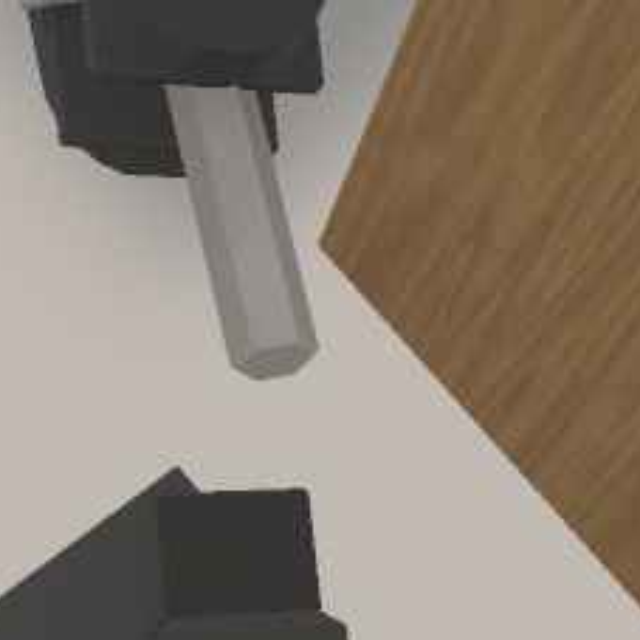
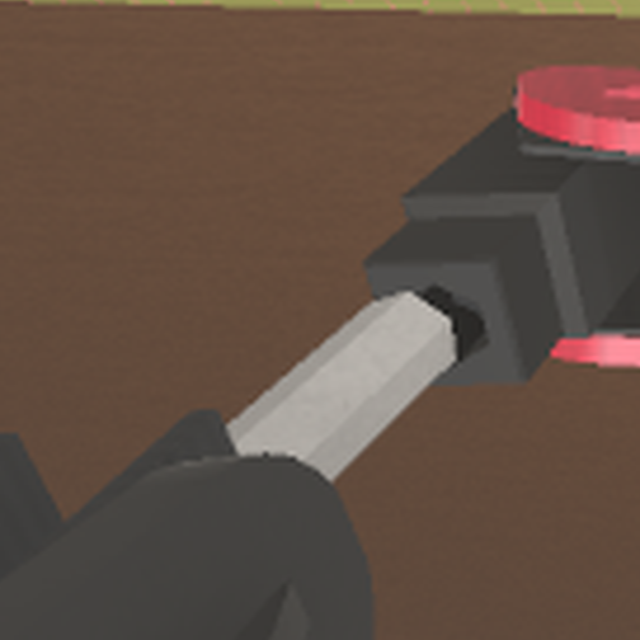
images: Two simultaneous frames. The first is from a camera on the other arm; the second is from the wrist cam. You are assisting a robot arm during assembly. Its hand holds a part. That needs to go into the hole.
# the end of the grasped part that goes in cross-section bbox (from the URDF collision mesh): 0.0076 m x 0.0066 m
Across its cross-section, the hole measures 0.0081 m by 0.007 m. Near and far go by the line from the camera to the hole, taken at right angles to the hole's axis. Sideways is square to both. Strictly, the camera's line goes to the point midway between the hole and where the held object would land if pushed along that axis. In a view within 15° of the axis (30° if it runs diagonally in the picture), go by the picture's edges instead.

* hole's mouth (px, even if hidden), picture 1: (218, 507)
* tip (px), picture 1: (276, 362)
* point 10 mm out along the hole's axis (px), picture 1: (206, 392)
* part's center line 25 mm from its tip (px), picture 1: (213, 102)
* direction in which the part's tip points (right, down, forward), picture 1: [0.23, 0.94, -0.24]
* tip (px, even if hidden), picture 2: (417, 327)
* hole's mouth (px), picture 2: (444, 325)
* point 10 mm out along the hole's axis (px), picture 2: (392, 380)
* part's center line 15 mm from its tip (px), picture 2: (297, 437)
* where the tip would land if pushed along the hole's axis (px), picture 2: (473, 270)
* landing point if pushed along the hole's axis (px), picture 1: (290, 493)

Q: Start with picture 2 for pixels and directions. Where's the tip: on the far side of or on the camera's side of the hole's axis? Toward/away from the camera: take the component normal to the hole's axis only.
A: camera's side

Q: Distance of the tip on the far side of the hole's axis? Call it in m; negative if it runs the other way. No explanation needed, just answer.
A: -0.0064

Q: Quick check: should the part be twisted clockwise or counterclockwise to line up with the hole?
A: counterclockwise

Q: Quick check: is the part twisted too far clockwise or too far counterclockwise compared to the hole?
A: clockwise

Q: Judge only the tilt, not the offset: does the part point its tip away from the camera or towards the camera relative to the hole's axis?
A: towards

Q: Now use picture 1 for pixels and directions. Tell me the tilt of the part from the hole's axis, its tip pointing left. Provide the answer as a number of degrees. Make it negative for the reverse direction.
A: -6

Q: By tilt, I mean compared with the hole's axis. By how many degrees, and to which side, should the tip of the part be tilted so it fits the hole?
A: 6° to the left
